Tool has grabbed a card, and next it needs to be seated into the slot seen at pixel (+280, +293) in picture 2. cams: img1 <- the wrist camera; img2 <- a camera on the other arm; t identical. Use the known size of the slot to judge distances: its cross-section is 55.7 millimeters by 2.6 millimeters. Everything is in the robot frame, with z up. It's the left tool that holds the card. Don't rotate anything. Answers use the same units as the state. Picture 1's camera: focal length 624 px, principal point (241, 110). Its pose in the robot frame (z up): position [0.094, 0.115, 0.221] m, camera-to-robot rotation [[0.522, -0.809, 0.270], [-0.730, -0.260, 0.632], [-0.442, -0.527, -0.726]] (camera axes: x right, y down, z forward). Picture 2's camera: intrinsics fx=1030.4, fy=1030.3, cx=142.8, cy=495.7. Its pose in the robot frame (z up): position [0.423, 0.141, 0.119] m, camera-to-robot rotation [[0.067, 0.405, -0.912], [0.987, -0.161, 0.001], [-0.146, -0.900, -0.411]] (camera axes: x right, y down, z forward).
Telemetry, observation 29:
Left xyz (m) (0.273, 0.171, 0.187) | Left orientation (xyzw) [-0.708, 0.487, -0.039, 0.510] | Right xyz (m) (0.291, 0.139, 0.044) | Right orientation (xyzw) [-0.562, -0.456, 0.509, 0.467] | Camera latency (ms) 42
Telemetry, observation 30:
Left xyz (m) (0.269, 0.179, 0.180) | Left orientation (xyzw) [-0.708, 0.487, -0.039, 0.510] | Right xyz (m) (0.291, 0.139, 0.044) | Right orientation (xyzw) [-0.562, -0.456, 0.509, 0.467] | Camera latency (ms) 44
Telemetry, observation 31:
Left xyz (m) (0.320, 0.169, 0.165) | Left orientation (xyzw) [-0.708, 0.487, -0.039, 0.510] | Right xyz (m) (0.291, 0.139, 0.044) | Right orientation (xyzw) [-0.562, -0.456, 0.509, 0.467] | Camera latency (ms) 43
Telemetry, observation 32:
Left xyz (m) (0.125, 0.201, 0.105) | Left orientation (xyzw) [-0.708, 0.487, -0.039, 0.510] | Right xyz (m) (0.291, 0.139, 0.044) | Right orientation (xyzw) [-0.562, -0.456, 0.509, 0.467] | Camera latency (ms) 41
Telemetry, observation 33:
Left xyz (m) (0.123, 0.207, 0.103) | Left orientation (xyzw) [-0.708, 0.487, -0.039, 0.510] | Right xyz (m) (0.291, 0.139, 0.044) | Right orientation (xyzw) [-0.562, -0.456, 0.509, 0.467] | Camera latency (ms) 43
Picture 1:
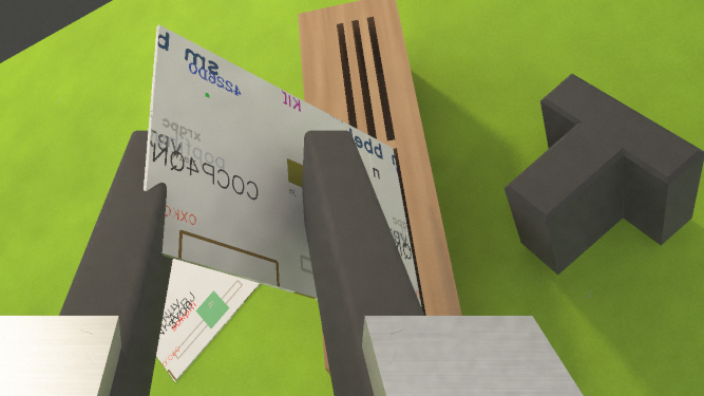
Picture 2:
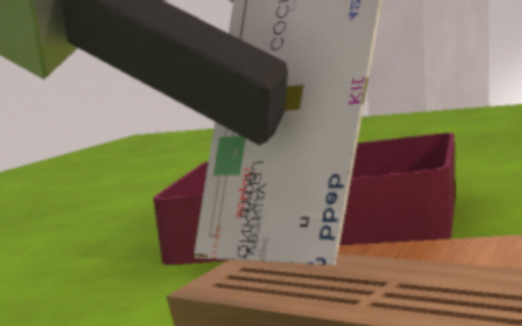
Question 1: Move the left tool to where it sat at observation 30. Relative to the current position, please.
(0.146, -0.028, 0.077)
